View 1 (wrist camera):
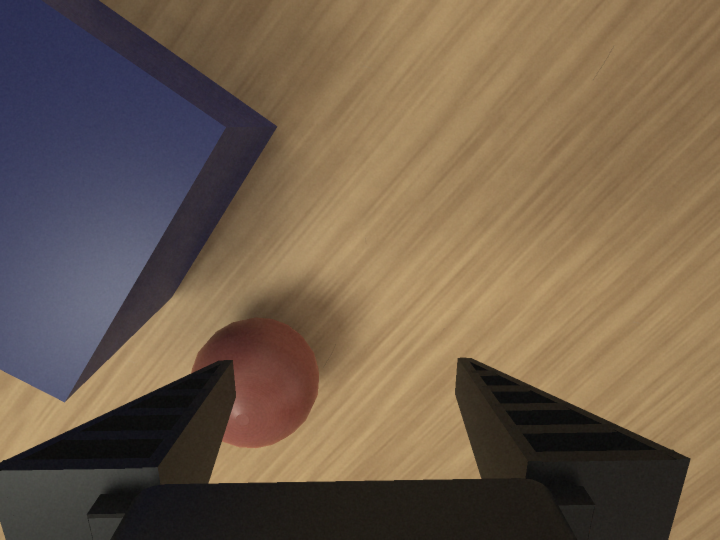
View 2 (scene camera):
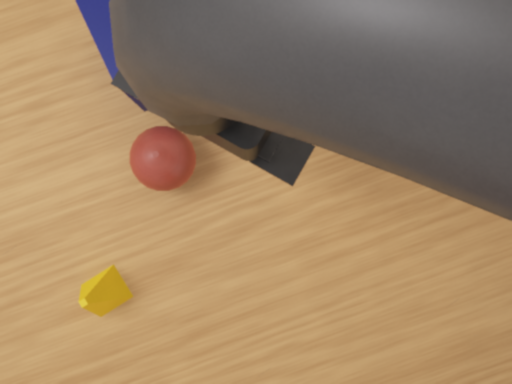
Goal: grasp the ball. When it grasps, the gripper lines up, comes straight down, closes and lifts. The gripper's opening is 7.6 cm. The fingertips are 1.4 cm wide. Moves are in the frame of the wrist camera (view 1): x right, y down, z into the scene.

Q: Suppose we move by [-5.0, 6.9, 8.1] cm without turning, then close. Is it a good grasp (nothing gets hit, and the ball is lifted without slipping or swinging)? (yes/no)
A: no

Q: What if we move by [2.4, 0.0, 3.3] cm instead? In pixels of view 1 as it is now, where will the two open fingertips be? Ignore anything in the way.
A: [314, 358] and [496, 357]

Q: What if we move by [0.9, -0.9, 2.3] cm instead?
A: [274, 340] and [466, 339]

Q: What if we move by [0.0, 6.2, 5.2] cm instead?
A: [266, 487] and [431, 484]

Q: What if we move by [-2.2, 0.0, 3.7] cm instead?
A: [206, 357] and [385, 355]

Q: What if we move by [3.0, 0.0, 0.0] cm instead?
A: [323, 378] and [544, 376]

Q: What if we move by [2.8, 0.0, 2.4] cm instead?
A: [322, 363] and [512, 361]

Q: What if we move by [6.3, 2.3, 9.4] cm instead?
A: [397, 379] and [534, 378]

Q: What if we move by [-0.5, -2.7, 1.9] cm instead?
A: [236, 295] and [433, 294]
